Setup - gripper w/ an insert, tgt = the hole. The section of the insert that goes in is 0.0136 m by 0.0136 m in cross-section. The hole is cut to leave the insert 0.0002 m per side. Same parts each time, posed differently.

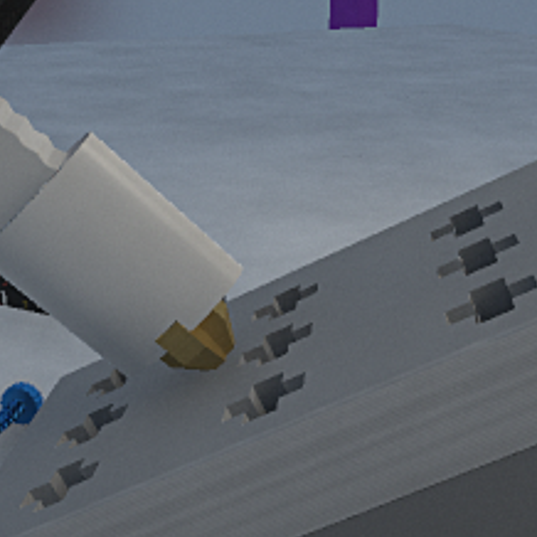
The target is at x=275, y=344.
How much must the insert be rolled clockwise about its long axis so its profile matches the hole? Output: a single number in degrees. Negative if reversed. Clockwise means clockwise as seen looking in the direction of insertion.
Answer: -2
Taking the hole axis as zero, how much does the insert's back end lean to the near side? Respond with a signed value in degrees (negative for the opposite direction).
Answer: 4
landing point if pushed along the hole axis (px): x=226, y=364
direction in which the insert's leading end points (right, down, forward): [0.71, 0.63, 0.32]

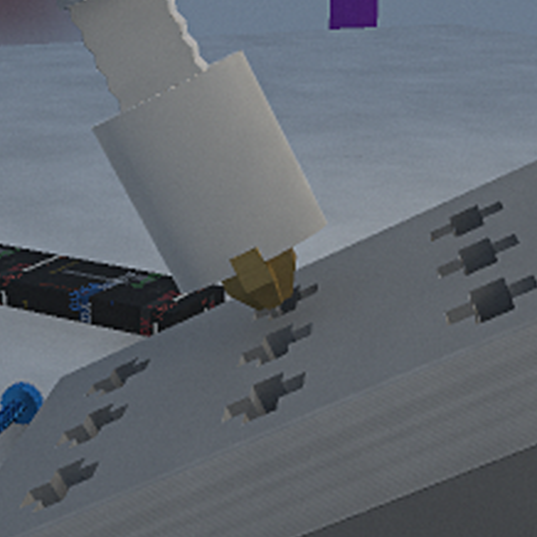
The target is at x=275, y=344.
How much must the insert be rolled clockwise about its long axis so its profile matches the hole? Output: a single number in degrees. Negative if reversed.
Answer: 2
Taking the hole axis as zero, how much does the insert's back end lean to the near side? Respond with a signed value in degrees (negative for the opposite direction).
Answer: 0
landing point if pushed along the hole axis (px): x=284, y=317
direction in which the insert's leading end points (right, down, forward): [0.45, 0.85, 0.27]

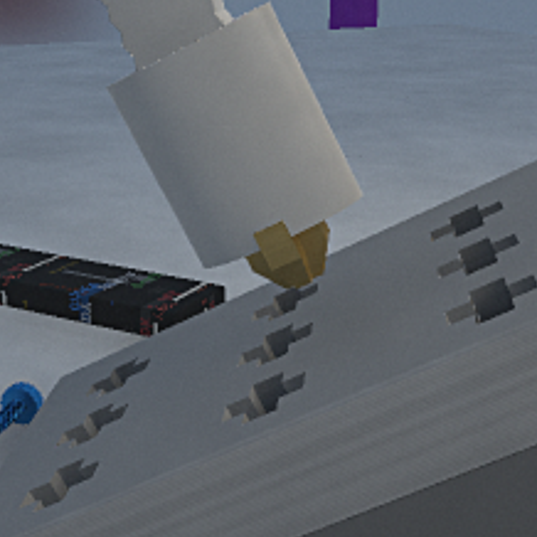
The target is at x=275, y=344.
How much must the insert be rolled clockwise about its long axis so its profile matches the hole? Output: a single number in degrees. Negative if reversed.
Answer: -3
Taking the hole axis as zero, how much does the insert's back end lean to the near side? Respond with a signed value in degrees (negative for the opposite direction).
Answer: 0
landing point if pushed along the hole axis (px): x=328, y=323
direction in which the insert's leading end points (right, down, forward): [0.45, 0.85, 0.27]

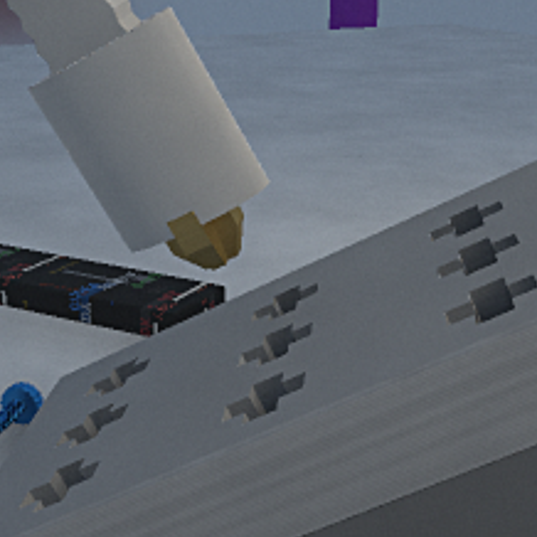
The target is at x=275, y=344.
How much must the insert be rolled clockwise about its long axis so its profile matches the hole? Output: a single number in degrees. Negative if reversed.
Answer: -9
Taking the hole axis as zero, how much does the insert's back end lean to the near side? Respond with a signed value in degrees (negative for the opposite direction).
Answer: 3
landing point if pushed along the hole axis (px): x=261, y=329
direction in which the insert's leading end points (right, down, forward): [0.49, 0.81, 0.32]
